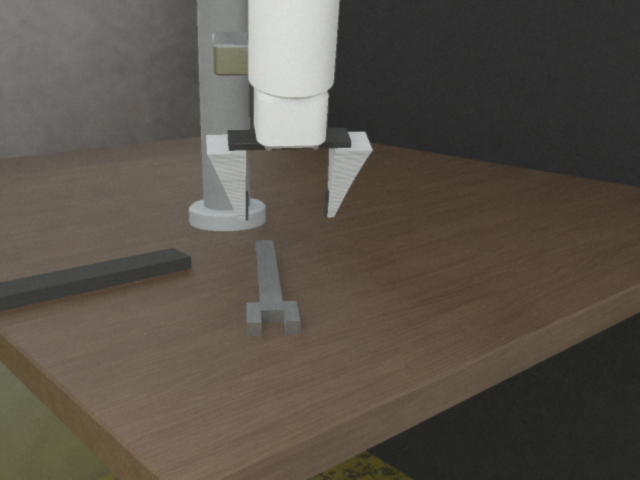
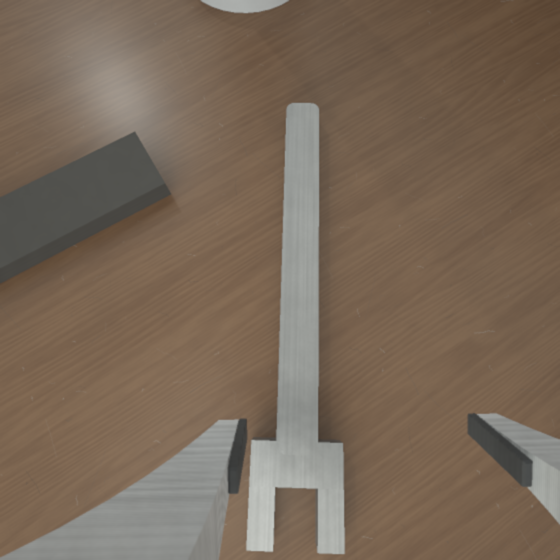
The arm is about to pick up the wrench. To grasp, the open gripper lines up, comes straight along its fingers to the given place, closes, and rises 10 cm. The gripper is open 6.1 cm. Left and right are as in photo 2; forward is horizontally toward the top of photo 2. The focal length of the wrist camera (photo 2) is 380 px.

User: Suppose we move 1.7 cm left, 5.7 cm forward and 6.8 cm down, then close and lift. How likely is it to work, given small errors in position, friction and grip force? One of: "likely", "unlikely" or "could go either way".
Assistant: could go either way
